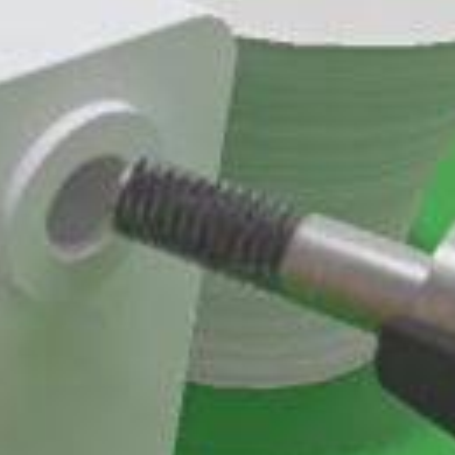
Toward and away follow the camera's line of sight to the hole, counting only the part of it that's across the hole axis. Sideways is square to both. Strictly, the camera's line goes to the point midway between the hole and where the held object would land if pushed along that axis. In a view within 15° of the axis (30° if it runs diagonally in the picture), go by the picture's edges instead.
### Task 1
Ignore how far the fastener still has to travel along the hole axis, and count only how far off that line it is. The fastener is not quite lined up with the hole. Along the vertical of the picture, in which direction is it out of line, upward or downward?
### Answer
Upward
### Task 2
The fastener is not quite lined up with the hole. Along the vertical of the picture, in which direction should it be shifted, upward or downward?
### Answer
Downward
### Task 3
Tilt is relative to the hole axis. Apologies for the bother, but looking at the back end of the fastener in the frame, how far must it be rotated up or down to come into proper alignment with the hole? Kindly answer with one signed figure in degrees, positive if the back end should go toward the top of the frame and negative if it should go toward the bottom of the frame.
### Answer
-11.2°
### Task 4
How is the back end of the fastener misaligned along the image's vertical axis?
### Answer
Tilted up
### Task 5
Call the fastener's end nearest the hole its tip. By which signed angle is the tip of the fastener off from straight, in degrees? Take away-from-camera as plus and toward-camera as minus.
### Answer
-15.0°
